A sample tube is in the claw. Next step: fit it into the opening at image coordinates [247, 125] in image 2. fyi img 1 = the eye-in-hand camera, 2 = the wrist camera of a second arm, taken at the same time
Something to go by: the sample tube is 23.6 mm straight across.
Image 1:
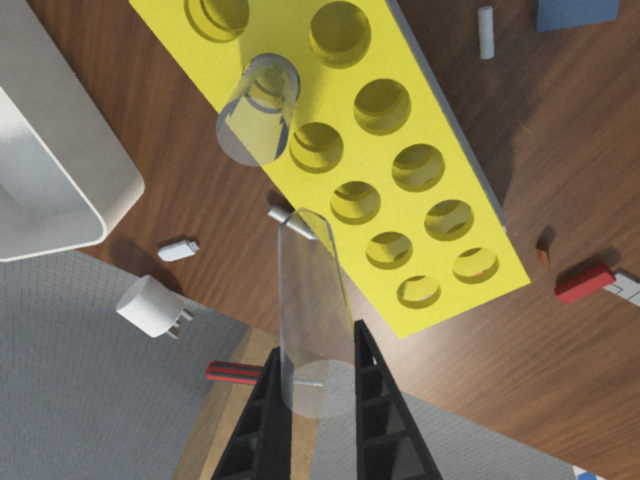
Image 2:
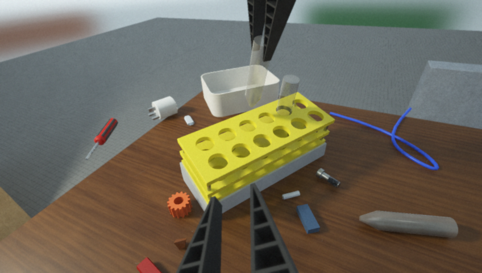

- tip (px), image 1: (302, 212)
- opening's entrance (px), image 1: (355, 203)
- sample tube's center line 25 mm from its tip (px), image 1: (305, 240)
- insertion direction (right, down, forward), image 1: [0.00, -0.56, 0.83]
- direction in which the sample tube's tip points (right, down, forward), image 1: [-0.11, -0.52, 0.85]
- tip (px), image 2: (251, 105)
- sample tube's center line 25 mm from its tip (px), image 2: (253, 93)
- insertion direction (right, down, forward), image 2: [-0.05, 0.69, 0.72]
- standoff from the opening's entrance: 16.5 mm
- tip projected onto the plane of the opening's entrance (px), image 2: (250, 114)
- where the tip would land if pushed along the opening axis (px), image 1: (304, 195)
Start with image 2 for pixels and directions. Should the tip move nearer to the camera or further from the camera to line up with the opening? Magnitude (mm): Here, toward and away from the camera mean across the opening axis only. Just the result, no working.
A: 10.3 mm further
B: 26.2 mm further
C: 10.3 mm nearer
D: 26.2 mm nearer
D
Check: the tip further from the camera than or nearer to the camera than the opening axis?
further
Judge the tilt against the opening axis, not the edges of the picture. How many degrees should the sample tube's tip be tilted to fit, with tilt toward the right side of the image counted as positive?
3°
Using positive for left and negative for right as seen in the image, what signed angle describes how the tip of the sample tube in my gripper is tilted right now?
3°
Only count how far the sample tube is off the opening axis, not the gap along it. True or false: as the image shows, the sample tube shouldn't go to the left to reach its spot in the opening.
False
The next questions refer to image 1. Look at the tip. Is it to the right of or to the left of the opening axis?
left
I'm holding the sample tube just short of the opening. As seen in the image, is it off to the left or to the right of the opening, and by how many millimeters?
To the left, 25.8 mm
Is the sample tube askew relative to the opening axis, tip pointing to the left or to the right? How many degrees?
6° left
